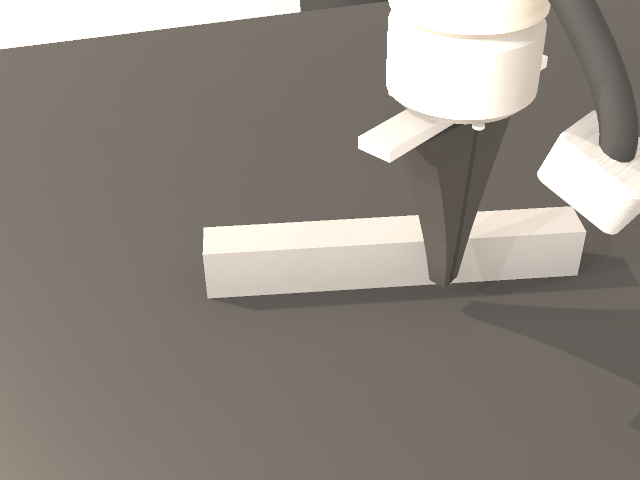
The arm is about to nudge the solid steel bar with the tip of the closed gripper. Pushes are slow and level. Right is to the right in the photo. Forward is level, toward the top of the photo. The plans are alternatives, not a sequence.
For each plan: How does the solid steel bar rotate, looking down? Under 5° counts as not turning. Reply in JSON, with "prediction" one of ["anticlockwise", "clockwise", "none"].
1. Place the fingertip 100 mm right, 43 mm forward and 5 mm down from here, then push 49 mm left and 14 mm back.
{"prediction": "none"}
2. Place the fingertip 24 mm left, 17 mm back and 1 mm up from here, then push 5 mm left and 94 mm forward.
{"prediction": "clockwise"}
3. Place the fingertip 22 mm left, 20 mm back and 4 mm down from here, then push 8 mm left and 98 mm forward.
{"prediction": "clockwise"}
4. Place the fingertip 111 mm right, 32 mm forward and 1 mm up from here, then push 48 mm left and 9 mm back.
{"prediction": "none"}
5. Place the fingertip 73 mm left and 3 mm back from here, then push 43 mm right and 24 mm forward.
{"prediction": "clockwise"}
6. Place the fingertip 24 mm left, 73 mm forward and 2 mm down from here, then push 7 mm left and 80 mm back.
{"prediction": "anticlockwise"}
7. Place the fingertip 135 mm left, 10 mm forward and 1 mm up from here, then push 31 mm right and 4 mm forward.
{"prediction": "none"}
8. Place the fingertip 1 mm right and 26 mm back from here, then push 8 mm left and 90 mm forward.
{"prediction": "anticlockwise"}
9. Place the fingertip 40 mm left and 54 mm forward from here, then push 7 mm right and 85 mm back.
{"prediction": "anticlockwise"}
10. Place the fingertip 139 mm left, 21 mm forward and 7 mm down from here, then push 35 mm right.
{"prediction": "none"}
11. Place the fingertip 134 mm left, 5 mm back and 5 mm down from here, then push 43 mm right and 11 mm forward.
{"prediction": "none"}
